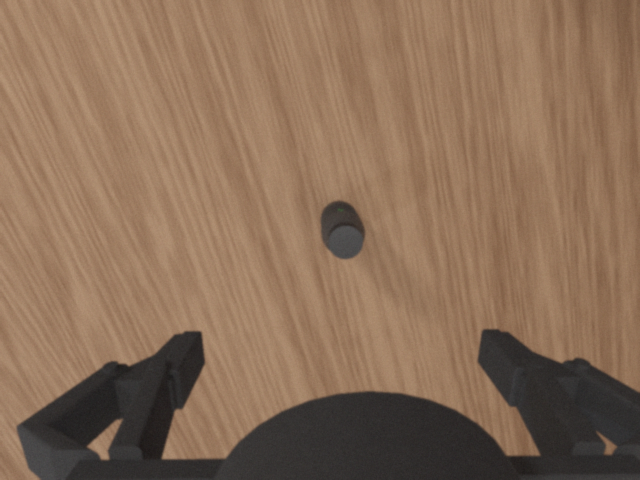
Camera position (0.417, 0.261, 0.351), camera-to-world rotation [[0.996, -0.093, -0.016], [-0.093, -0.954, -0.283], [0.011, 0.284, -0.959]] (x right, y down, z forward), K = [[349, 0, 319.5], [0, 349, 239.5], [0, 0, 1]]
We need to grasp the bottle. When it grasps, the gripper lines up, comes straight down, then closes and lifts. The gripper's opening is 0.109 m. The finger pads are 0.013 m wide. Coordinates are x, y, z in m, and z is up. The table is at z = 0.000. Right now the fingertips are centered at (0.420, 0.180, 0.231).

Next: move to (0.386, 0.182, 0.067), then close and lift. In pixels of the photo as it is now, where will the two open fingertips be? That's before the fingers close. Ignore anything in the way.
(223, 237) and (352, 237)

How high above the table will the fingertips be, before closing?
0.067 m

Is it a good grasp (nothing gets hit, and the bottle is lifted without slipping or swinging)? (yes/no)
no

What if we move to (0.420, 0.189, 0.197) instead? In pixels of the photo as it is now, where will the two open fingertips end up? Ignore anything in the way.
(221, 291) and (448, 290)

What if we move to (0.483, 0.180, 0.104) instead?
(341, 240) and (487, 240)

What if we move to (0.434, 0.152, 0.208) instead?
(259, 368) and (485, 366)

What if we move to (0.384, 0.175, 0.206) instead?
(146, 333) and (379, 332)
